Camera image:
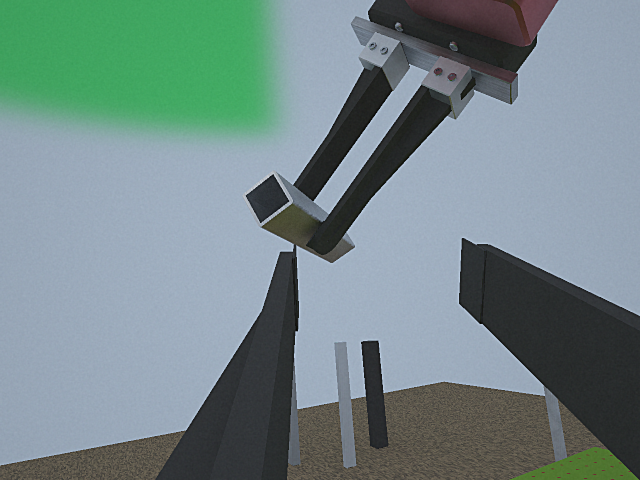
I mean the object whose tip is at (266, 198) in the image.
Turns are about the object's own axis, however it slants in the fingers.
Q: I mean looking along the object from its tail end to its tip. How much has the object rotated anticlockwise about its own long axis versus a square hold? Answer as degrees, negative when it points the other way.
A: 19.8

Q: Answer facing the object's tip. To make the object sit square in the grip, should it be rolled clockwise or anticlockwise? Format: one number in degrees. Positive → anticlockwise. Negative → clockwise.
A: 19.8

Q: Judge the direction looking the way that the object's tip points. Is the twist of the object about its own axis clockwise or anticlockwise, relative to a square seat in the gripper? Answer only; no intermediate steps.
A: Anticlockwise
